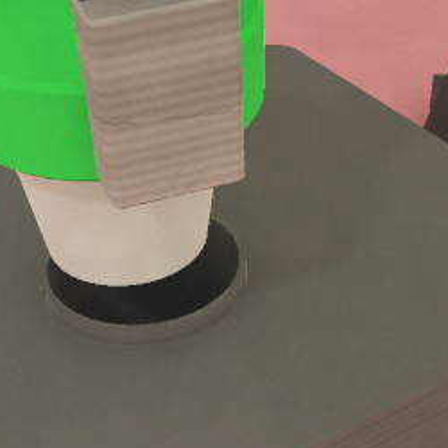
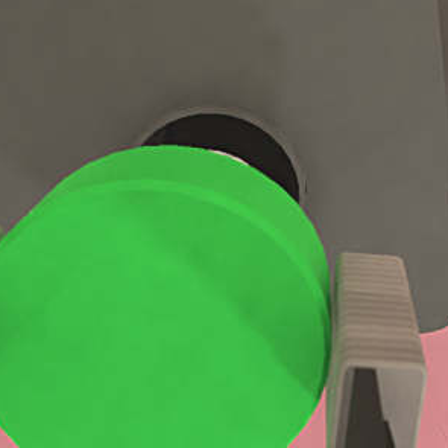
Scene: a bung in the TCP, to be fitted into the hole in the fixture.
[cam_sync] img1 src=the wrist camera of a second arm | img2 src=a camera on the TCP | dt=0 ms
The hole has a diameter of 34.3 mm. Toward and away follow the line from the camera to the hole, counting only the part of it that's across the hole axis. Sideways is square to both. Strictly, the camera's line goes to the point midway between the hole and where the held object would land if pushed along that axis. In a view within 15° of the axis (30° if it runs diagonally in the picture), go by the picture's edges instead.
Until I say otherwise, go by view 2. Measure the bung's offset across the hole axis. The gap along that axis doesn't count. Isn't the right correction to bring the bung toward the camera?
Yes
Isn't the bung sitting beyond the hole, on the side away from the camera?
Yes
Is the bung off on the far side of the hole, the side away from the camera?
Yes
